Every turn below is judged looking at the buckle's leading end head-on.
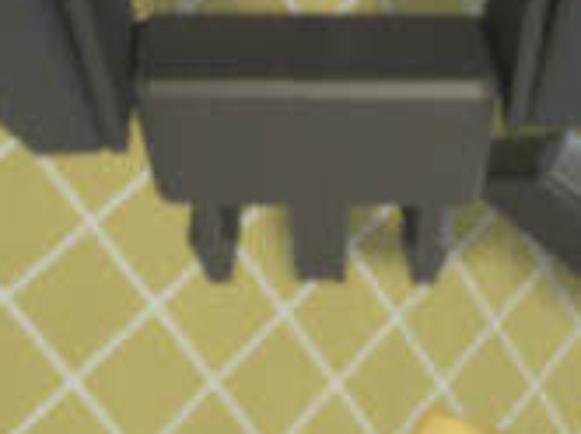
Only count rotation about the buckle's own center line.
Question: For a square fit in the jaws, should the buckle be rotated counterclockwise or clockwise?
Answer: Clockwise
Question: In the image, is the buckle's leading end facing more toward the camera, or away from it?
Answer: Away
